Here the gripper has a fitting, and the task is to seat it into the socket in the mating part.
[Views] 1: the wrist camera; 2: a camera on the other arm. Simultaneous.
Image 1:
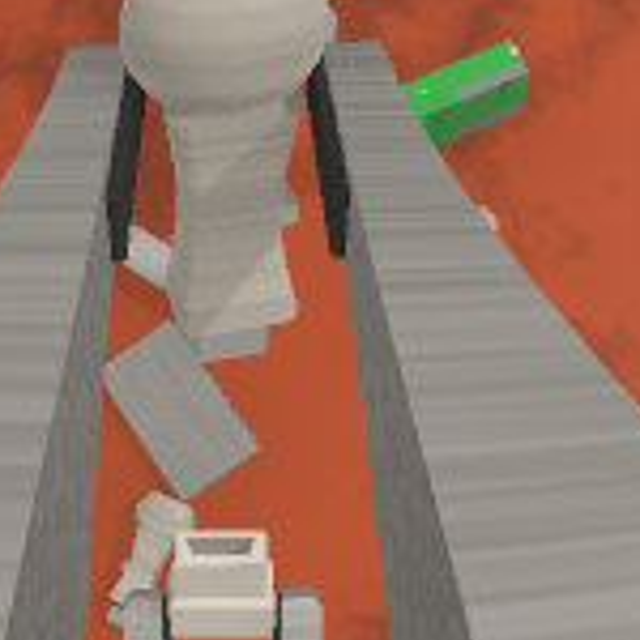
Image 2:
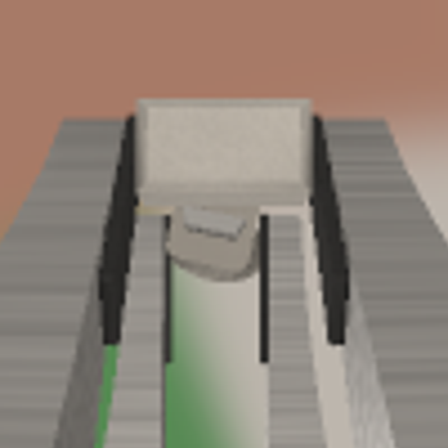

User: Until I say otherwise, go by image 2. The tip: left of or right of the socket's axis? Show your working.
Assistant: Tip at [212, 220], socket at [224, 178]
Gap along the axis ≈ 45.8 mm
Pushed straight in, it lands at [207, 180]
Its miss has a component of 16.0 px left
Scale that way ≈ 8.0 px/mm
Offset = 16.0 / 8.0 = 2.0 mm
So: Left
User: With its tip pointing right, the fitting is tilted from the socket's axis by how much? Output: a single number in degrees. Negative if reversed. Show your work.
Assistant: Tip at [212, 220]
50 mm back along its center line: [216, 247]
If it were straight, that would be at [214, 245]
The difference has a component of 1.9 px right
At about 4.62 px/mm, that's 1.9 / 4.62 = 0.4 mm
Its tail end leans asin(0.4 / 50) = 0° that way
So: 0
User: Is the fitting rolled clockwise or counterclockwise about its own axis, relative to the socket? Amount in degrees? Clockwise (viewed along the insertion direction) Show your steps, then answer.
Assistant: Across its tip, its midline runs from [182, 214] to [241, 227]
Matched to the socket, that would run from [181, 220] to [242, 220]
So it's rolled about 12° counterclockwise
So: 12° counterclockwise
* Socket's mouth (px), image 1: [220, 546]
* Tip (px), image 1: [230, 350]
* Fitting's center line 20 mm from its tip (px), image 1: [228, 230]
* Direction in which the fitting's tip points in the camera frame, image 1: [0.00, 0.85, 0.52]
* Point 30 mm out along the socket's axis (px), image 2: [224, 207]
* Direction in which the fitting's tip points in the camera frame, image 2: [-0.01, -0.16, -0.99]
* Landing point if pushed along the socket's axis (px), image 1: [232, 547]
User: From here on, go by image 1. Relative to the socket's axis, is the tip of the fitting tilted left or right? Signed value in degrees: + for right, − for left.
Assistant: 0
